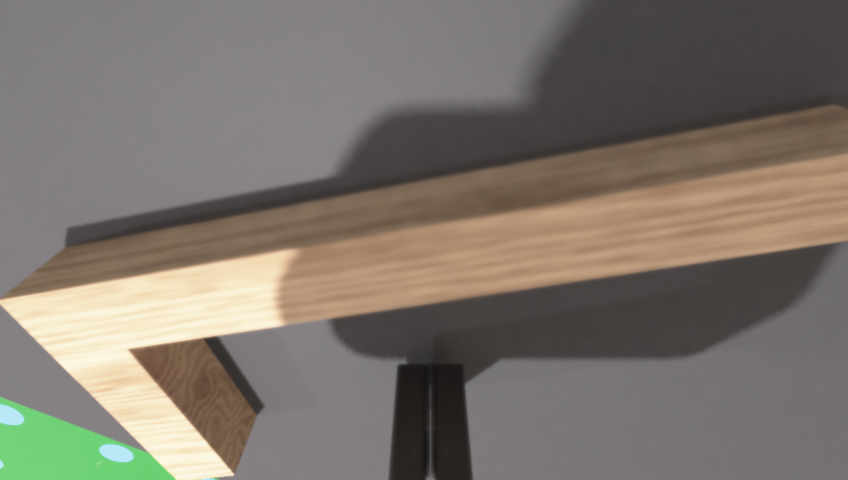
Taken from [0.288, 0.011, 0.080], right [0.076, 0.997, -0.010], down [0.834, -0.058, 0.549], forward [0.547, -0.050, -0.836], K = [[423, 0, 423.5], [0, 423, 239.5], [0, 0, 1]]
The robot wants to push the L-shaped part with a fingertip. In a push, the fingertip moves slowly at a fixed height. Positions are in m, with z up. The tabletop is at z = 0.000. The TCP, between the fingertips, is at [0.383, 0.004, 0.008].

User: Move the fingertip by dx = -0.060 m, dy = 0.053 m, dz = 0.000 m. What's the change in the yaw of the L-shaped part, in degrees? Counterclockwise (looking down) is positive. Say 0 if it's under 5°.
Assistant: 12

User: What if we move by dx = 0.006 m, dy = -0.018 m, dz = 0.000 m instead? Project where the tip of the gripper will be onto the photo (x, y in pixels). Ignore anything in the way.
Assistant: [366, 406]

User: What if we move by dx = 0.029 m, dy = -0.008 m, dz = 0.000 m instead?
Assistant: [410, 451]
